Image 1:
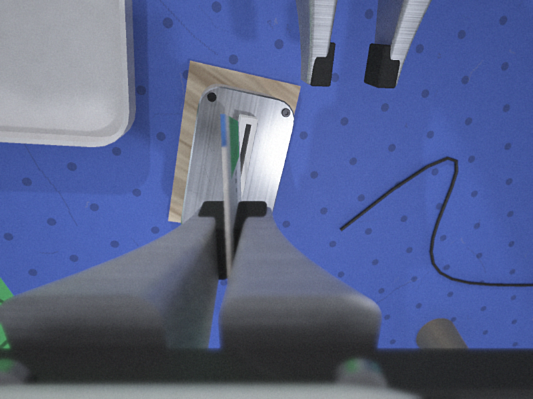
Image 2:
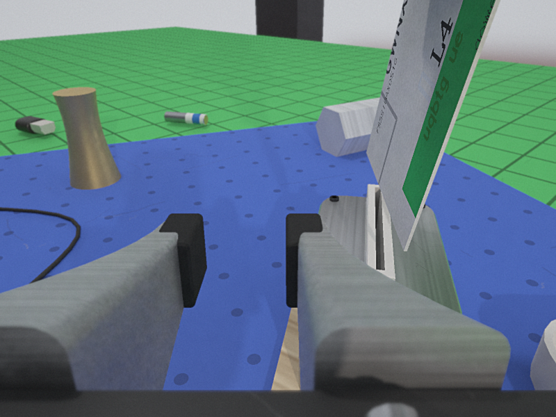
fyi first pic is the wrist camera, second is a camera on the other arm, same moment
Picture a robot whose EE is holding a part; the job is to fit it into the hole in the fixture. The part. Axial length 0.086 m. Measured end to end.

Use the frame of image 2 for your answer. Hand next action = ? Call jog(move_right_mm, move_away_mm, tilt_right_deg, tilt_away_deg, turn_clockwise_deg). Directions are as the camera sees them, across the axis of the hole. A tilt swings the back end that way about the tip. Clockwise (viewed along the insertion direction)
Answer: jog(-0.3, 2.7, -8, 7, 13)
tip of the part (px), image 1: (240, 185)
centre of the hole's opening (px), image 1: (237, 182)
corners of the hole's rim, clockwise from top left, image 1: (246, 123), (251, 124), (229, 236), (224, 235)
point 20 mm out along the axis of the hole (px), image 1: (240, 197)
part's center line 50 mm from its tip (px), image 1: (235, 212)
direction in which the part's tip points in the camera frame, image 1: [-0.05, -0.20, 0.98]
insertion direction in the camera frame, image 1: [-0.15, -0.34, 0.93]
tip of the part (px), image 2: (383, 194)
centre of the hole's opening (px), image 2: (379, 221)
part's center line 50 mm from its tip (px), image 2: (431, 31)
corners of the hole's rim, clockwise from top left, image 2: (374, 187), (381, 187), (384, 270), (376, 269)
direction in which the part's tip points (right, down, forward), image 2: [-0.09, 0.79, 0.60]
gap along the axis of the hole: 11.7 mm
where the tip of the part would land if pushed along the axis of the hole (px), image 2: (379, 225)
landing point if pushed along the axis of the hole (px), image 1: (238, 177)
